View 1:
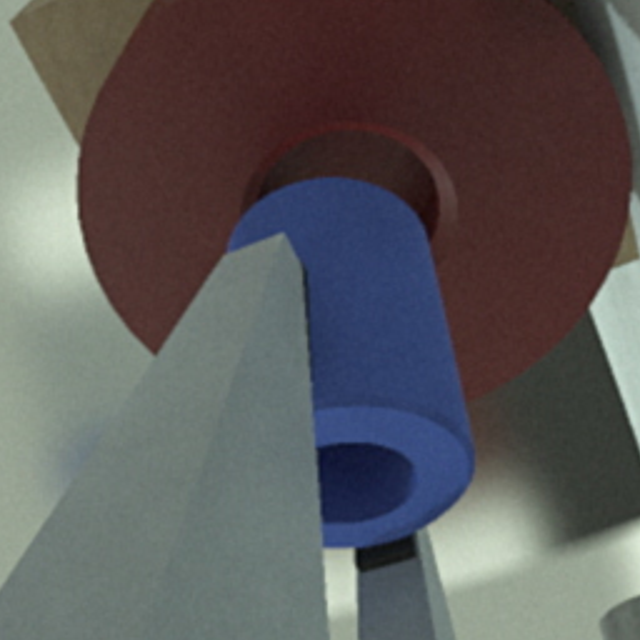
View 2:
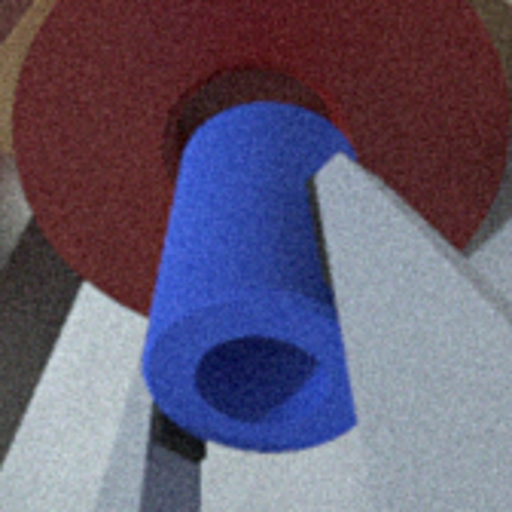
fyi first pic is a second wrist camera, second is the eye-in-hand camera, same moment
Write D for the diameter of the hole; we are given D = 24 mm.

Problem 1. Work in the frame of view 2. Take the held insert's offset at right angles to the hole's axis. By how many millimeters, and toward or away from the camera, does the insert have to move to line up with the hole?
4 mm away from the camera.
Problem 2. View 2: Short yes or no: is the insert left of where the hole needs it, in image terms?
No
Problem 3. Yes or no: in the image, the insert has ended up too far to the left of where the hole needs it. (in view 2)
No
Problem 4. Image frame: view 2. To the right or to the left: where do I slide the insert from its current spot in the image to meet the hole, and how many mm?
To the left, 2 mm
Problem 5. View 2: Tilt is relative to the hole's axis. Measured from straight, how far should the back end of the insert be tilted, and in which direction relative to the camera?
4°, toward the camera
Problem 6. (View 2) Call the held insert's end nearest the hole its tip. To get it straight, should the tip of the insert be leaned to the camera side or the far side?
Lean it 4° to the far side.
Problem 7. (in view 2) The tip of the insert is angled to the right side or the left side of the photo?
It is angled to the right side.
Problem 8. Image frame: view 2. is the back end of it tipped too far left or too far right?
left
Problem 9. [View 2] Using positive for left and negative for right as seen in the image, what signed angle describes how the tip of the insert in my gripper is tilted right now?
-4°
